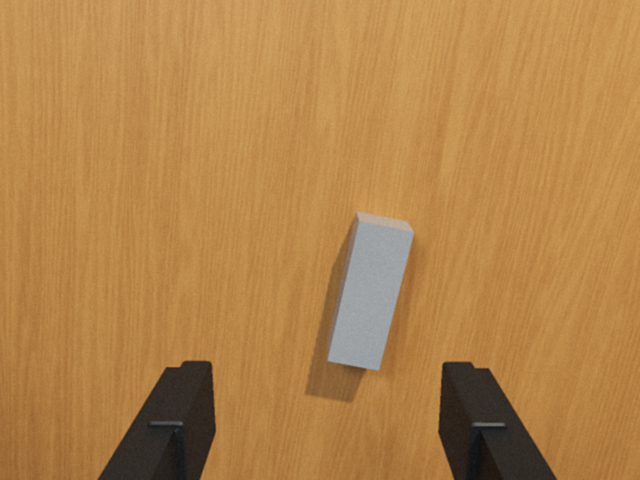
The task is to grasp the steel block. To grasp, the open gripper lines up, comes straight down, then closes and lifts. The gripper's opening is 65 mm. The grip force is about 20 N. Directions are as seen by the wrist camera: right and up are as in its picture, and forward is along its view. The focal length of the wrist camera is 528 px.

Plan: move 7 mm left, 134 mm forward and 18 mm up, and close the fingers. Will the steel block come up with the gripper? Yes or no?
No

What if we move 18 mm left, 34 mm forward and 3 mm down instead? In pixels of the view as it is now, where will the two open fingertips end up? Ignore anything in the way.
(183, 377) and (368, 378)

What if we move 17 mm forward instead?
(224, 382) and (427, 382)

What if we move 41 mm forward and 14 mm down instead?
(236, 402) and (414, 403)

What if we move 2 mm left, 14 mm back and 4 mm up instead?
(197, 400) and (445, 401)

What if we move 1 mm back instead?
(213, 398) and (440, 399)

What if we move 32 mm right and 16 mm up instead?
(324, 344) and (550, 344)

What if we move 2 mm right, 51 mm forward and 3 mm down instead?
(245, 365) and (414, 365)
